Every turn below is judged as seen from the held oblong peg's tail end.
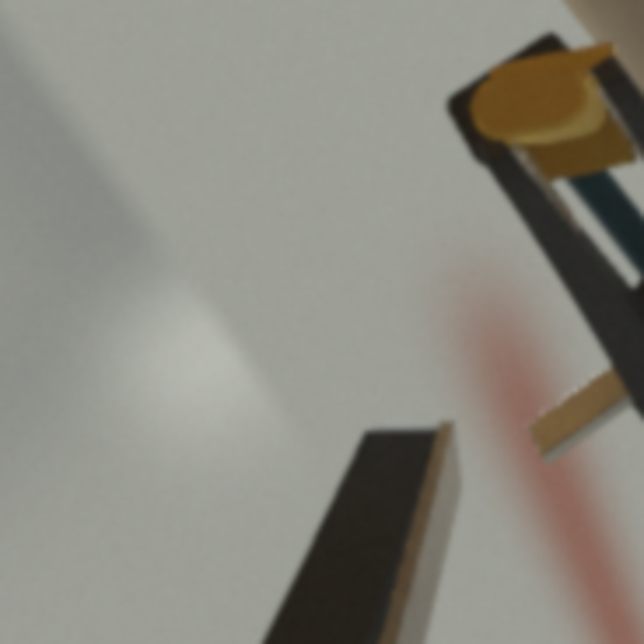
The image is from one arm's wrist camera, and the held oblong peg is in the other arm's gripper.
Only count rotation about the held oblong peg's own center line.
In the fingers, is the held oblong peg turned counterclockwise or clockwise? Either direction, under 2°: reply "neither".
Counterclockwise
